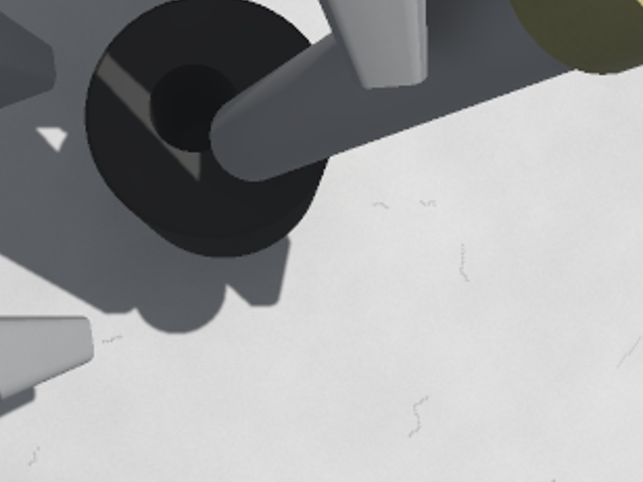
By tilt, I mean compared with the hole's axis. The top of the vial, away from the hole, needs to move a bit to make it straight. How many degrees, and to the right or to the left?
18° to the left
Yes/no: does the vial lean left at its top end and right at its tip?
no
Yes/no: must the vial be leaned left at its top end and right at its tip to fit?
yes
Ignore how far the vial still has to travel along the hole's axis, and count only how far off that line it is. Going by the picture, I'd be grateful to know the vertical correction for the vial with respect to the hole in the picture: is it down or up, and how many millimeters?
Up, 7 mm
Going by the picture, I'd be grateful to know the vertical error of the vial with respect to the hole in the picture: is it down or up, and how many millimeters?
Down, 7 mm
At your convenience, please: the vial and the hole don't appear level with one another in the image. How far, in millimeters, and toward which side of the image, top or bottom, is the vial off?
Toward the bottom, 7 mm
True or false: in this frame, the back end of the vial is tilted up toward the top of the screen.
False
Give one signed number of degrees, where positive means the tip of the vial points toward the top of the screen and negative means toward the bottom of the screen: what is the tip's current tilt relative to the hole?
2
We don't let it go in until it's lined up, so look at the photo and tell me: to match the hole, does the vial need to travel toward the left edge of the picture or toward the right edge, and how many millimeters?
Toward the left edge, 11 mm
